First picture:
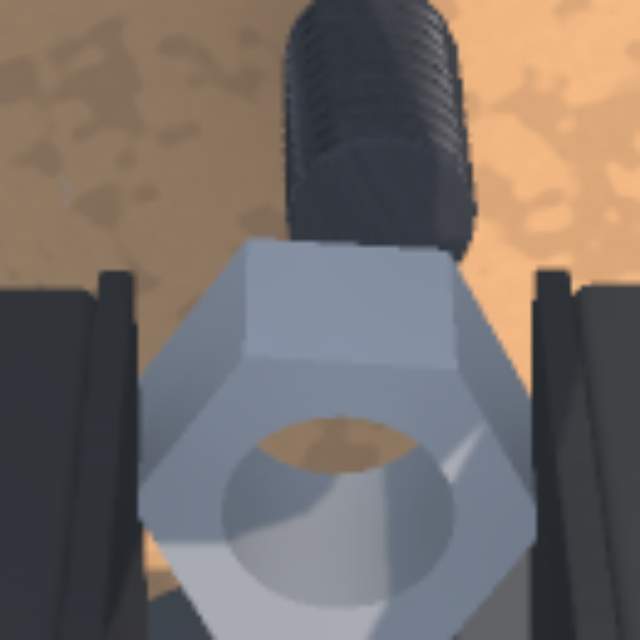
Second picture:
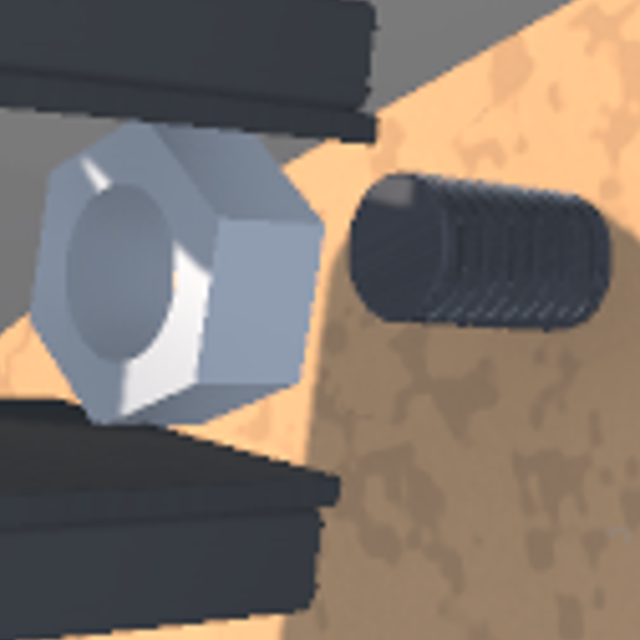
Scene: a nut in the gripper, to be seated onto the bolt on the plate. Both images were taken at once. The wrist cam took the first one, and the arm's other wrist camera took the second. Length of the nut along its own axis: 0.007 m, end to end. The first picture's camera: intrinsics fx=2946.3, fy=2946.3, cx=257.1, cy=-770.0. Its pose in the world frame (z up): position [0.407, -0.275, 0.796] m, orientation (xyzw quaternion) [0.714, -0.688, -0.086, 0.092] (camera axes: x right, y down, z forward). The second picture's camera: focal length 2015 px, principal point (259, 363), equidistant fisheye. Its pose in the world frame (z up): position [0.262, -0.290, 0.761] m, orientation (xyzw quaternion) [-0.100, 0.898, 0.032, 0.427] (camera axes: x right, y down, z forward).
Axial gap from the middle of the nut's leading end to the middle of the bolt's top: 10.5 mm
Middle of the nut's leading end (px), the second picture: (228, 276)
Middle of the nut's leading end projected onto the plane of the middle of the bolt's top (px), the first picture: (329, 221)
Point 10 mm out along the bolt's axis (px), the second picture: (243, 232)
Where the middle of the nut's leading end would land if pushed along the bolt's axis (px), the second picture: (387, 288)
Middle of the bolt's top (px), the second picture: (393, 246)
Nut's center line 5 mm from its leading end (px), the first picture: (337, 477)
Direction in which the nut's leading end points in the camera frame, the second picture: [0.74, 0.00, 0.68]
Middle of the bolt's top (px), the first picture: (382, 222)
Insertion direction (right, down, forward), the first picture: [0.00, -0.25, 0.97]
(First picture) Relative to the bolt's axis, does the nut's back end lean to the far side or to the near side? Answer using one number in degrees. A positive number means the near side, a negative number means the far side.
-3.2
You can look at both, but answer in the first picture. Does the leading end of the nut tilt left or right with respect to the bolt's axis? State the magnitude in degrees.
Right, 1.2°
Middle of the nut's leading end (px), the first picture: (336, 383)
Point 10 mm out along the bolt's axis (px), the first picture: (393, 375)
